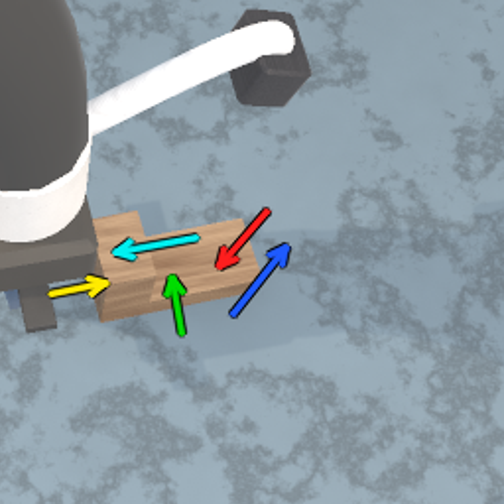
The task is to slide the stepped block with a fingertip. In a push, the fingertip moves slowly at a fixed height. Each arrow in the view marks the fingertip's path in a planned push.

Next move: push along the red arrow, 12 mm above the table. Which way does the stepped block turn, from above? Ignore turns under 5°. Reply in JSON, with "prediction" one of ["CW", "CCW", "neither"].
{"prediction": "CW"}
